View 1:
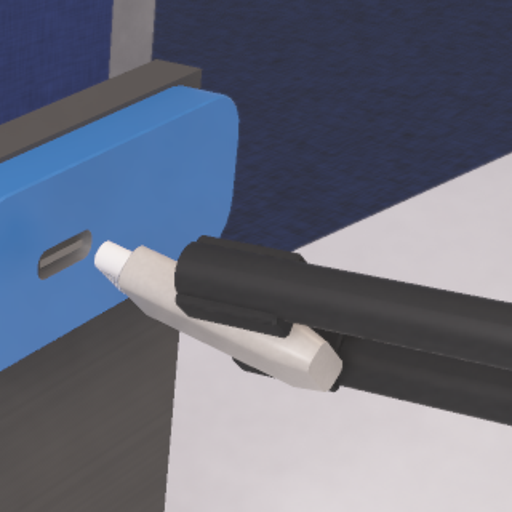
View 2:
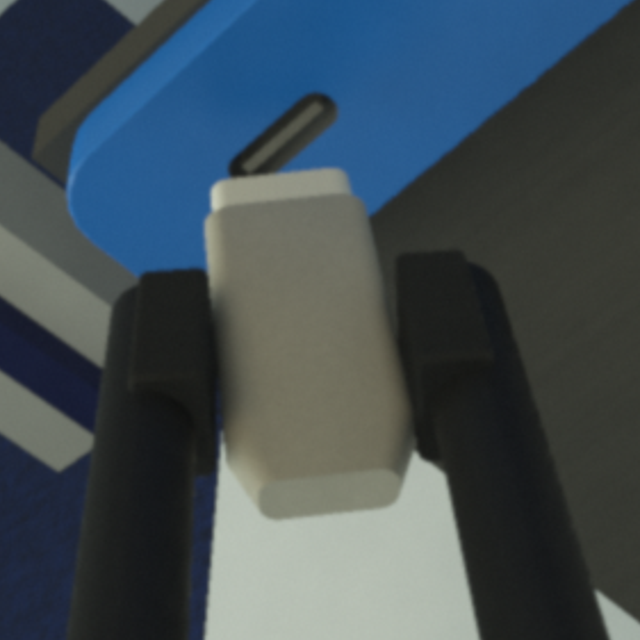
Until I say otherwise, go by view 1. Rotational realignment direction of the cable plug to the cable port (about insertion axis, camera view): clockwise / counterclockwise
counterclockwise
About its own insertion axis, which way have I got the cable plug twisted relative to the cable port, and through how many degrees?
Clockwise, through 41 degrees.
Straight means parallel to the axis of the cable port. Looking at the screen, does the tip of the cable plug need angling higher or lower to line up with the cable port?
Lower
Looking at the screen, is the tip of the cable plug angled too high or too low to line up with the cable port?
Too high
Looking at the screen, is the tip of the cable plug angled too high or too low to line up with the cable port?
Too high
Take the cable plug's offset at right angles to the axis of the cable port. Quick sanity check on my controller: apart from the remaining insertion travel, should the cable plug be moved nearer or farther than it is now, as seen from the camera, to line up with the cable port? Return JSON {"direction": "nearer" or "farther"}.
{"direction": "farther"}
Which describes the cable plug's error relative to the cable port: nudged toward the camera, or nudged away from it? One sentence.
It's nudged toward the camera.
